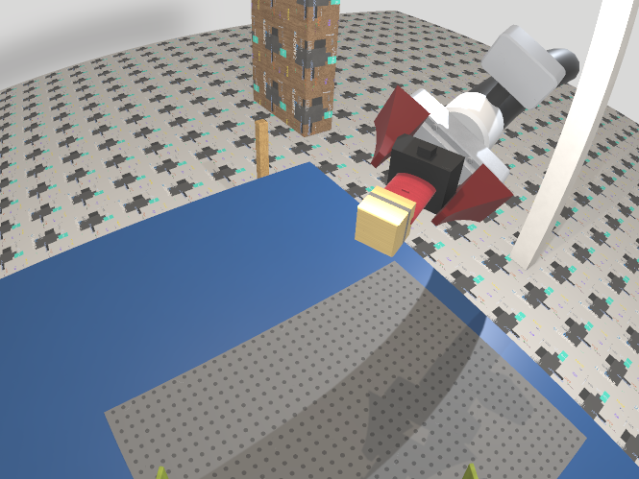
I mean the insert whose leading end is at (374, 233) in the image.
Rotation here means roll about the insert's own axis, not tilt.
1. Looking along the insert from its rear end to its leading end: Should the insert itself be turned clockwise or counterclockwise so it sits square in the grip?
counterclockwise
